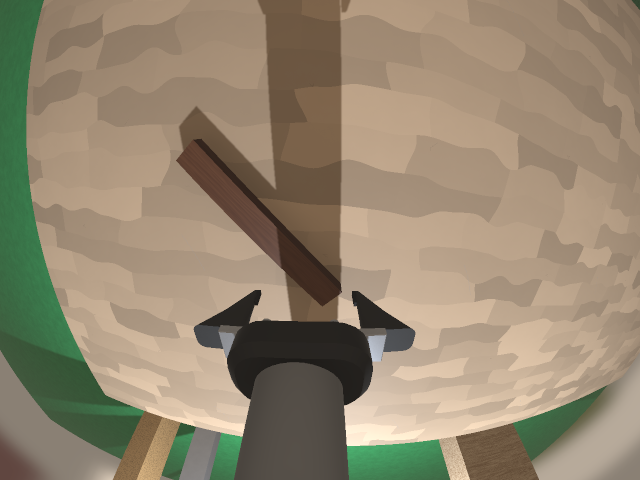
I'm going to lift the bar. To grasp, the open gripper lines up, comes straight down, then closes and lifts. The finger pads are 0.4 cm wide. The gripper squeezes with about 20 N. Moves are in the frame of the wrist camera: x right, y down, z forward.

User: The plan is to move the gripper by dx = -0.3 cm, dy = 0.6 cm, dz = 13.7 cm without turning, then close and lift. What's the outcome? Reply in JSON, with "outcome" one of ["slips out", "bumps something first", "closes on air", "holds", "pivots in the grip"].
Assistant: {"outcome": "pivots in the grip"}

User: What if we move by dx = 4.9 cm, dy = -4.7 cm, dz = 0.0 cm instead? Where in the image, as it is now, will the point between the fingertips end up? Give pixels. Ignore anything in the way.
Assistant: (374, 226)

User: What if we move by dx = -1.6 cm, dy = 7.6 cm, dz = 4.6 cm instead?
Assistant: (292, 362)

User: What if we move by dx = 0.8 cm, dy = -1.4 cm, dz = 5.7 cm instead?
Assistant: (317, 266)

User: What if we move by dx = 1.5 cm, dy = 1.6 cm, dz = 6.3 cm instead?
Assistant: (325, 296)

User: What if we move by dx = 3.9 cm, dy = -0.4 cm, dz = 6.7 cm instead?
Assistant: (351, 275)

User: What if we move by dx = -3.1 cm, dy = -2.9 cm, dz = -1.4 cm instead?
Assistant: (257, 253)

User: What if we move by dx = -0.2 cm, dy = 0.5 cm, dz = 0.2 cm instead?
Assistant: (303, 299)

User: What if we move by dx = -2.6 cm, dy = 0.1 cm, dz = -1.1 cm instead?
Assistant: (267, 297)
